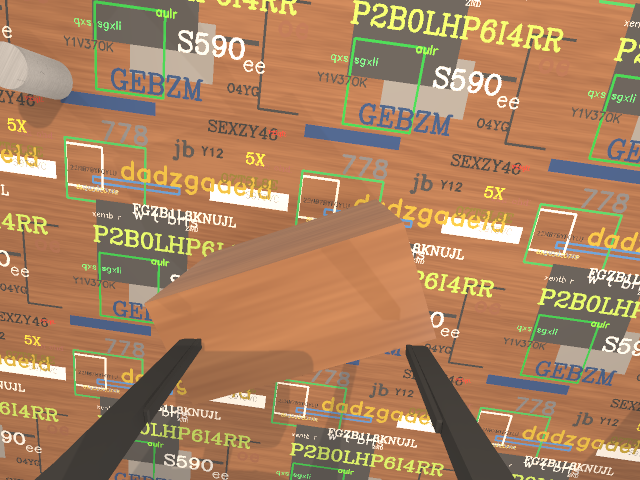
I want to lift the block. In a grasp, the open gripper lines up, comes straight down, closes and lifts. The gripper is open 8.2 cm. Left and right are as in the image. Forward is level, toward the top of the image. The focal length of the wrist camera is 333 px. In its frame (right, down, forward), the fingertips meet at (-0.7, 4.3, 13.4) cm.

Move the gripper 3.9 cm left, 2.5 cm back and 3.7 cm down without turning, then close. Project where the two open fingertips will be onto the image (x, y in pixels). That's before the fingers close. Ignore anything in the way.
(159, 346) and (312, 351)

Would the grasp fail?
Yes.

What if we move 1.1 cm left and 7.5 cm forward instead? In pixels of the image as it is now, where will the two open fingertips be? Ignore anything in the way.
(154, 150) and (386, 153)

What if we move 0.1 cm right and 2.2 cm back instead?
(207, 390) and (404, 397)

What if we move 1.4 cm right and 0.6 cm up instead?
(231, 351) and (445, 357)

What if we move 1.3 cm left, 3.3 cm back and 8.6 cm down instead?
(235, 319) and (356, 323)
